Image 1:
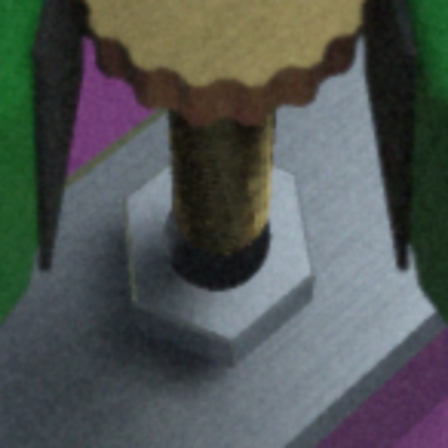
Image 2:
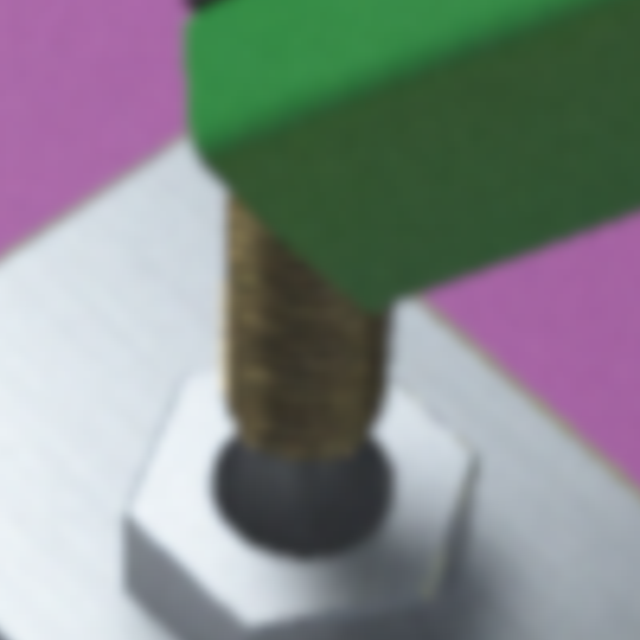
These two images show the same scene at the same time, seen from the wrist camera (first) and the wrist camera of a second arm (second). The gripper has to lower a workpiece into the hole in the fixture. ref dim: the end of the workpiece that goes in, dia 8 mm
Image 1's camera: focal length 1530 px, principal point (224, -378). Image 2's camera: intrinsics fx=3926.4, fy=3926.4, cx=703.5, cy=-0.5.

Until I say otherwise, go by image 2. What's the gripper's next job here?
It's lined up and straight, so slide it straight in.
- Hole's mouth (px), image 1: (217, 235)
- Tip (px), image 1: (220, 205)
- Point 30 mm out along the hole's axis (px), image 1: (217, 84)
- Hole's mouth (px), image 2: (303, 482)
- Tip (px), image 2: (304, 396)
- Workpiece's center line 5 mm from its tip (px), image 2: (307, 332)
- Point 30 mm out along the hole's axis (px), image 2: (323, 76)
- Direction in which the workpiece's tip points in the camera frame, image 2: [-0.10, 0.66, 0.74]
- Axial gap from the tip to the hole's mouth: 6.6 mm
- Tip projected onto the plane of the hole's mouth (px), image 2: (300, 477)
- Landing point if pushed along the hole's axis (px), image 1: (220, 234)
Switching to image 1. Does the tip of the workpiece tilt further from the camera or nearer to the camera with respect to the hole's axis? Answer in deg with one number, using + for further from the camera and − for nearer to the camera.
0
